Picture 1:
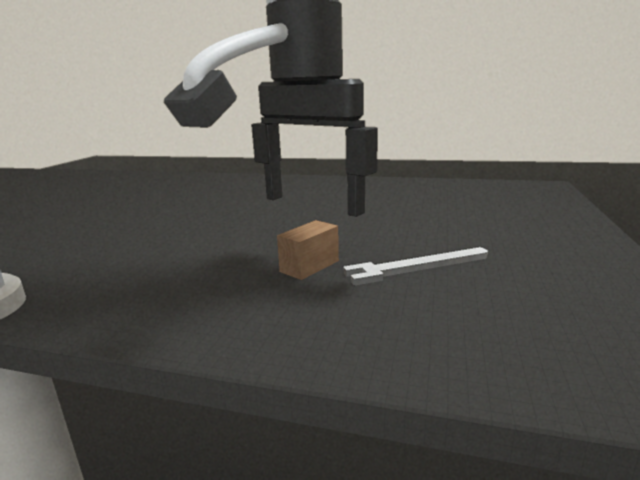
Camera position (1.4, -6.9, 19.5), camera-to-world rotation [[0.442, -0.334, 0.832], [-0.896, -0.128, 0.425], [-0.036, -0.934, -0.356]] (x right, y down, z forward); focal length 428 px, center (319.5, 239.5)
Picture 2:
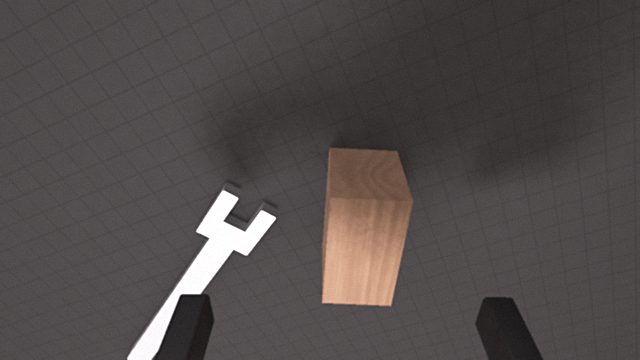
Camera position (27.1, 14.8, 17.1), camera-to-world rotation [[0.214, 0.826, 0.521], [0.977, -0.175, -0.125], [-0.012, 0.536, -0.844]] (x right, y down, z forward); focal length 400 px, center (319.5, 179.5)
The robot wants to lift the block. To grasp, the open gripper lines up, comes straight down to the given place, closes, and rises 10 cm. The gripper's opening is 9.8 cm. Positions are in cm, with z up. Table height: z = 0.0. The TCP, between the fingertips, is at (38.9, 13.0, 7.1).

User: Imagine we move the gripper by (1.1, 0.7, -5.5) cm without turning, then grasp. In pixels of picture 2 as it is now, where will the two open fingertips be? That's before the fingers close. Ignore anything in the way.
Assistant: (260, 230) and (457, 232)

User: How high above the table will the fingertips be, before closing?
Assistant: 1.6 cm

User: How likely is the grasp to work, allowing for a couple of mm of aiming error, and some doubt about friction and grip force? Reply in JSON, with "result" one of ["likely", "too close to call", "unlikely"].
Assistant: {"result": "likely"}

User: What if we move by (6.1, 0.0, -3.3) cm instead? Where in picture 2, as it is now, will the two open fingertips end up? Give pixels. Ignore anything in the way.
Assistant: (269, 333) and (458, 335)

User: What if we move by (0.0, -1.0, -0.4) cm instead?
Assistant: (189, 302) and (446, 305)
